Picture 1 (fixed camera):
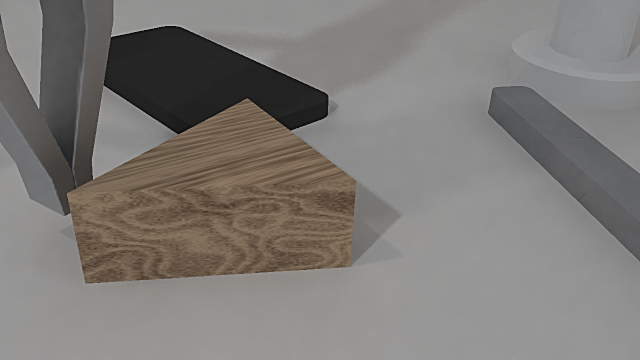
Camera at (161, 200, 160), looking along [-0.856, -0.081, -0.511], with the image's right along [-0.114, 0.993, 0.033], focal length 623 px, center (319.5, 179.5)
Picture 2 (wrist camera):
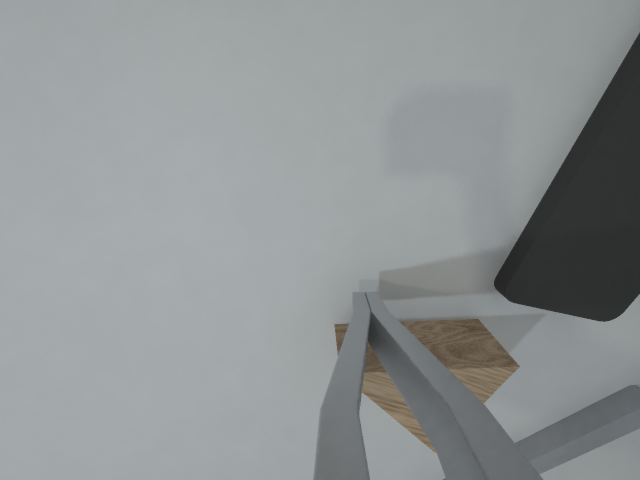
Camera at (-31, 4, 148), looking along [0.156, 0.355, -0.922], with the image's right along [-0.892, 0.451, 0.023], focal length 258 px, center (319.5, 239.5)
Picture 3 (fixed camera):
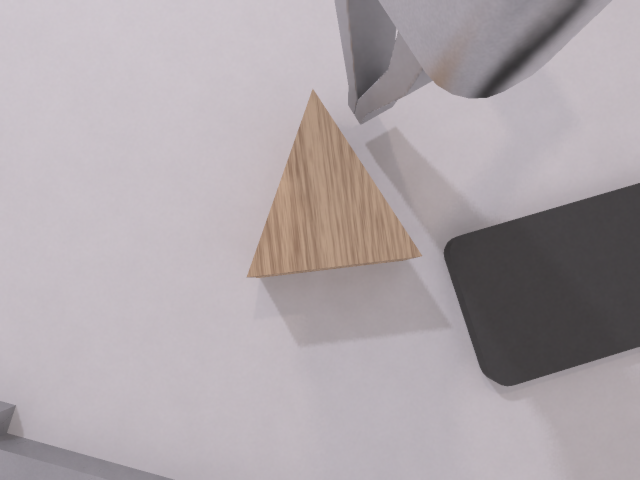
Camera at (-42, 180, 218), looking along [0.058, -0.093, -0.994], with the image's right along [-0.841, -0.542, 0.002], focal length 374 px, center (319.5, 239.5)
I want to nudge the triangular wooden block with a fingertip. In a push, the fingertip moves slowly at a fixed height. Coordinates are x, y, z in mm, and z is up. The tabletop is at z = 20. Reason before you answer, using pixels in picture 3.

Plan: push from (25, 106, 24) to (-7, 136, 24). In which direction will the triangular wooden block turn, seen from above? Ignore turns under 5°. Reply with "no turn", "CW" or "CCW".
Center of mass: (326, 212)
Path: (289, 99) to (309, 176)
Looking along the push, its line passes 3 mm right of the center of mass.
The fingertip meets that side 58° from head-on, so it slides along it, and the force ends up left of the center of mass.
That turns it clockwise.
Answer: CW
